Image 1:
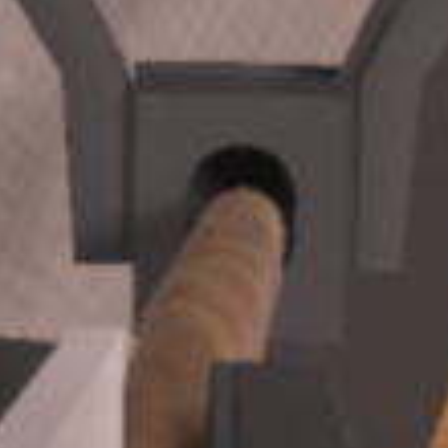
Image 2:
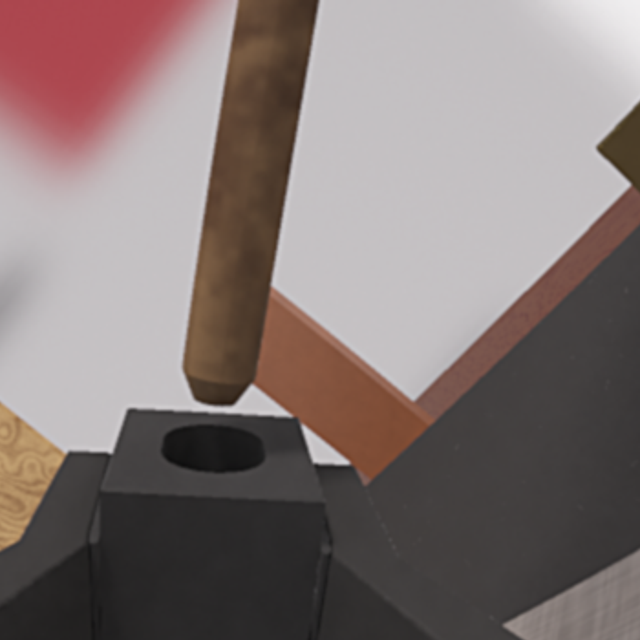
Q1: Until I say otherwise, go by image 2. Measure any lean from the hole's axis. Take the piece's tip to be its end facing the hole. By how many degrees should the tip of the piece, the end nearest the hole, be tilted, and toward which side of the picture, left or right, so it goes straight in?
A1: 5° to the right

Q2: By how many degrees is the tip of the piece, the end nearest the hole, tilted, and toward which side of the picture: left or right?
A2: 5° to the left

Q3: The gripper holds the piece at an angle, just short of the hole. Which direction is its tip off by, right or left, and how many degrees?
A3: Left, 5 degrees

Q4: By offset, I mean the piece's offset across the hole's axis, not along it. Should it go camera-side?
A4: Yes.

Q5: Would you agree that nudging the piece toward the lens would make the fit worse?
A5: No

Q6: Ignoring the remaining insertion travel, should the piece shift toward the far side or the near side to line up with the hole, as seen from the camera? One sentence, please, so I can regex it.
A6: It should shift toward the near side.
